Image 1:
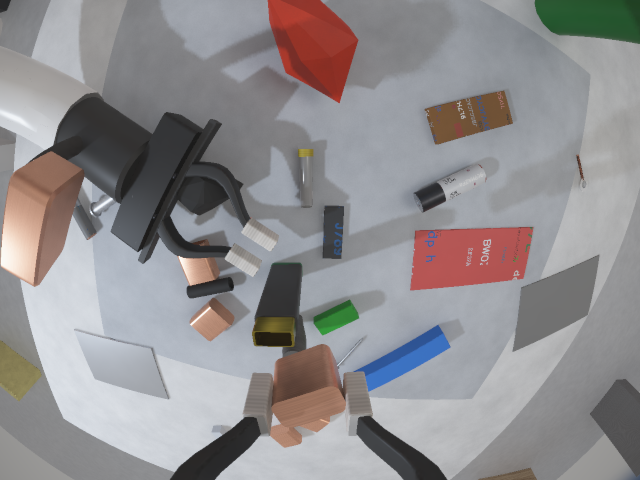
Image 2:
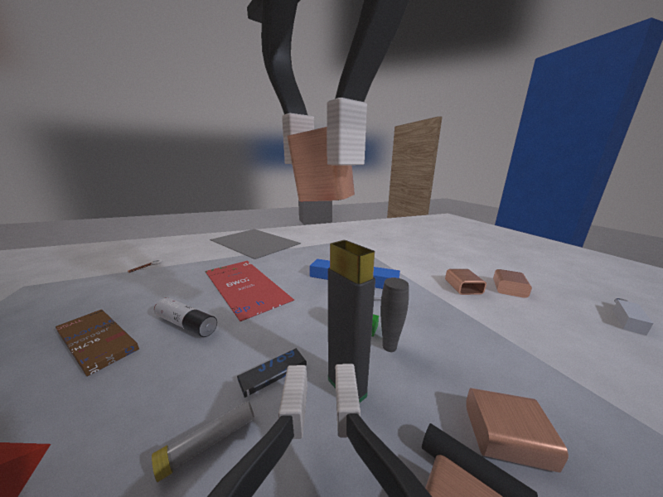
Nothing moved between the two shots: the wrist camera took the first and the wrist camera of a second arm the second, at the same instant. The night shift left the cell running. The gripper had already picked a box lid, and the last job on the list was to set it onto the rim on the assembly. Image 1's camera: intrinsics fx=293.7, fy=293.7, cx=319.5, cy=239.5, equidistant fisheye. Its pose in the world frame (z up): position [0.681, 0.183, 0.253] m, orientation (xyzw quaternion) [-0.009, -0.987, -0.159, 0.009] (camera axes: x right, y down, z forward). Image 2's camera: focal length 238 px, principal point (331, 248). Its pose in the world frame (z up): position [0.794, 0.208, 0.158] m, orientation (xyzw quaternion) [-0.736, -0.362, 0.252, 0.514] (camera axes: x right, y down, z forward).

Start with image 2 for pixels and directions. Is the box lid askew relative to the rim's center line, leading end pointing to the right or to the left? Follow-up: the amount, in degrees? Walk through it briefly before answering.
Leading end at (326, 197)
30 mm back along its center line: (317, 138)
If it were straight, that would be at (325, 138)
The difference has a component of 7.9 px to the left
At about 1.97 px/mm, that's 7.9 / 1.97 = 4.0 mm
Its tail end leans asin(4.0 / 30) = 8° that way, so its leading end points to the right
Answer: right, 8 degrees
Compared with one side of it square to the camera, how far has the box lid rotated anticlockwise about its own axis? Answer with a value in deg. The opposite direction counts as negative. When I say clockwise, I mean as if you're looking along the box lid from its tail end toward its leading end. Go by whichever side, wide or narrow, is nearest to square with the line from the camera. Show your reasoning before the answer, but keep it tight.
Across its leading end, its midline runs from (304, 198) to (350, 196)
Square to the camera, that would run from (299, 201) to (353, 194)
So it's rolled about 34° clockwise
Answer: -34
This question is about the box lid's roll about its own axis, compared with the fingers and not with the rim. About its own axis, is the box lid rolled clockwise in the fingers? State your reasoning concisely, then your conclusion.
Across its leading end, its midline runs from (304, 198) to (350, 196)
Square in the fingers, that would run from (311, 196) to (343, 199)
So it's rolled about 21° anticlockwise
Answer: no
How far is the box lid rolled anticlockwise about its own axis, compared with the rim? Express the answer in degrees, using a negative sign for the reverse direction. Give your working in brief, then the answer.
Across its leading end, its midline runs from (304, 198) to (350, 196)
Matched to the rim, that would run from (311, 196) to (343, 199)
So it's rolled about 20° anticlockwise
Answer: +20
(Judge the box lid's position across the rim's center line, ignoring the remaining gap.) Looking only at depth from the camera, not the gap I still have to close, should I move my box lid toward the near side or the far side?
Toward the near side.
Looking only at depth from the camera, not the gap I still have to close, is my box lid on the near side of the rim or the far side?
It's on the far side.
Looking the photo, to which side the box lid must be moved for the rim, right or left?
Right
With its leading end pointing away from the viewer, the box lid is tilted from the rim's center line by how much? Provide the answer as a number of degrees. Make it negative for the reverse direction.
+1
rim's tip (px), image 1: (273, 339)
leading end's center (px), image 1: (305, 364)
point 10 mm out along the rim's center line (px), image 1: (271, 349)
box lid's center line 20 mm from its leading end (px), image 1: (307, 388)
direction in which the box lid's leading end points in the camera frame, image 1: [-0.09, -0.20, 0.98]
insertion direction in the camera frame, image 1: [-0.02, -0.31, 0.95]
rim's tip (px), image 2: (351, 247)
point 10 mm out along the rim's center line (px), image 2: (352, 229)
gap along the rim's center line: 23.8 mm
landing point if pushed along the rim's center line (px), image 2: (326, 238)
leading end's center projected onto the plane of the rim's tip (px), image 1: (306, 336)
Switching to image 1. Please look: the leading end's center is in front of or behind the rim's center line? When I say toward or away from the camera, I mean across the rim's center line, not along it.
in front
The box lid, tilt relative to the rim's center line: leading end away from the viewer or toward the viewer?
away
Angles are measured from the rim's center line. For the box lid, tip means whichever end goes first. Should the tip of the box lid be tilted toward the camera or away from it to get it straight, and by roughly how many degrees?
Toward the camera, 7°
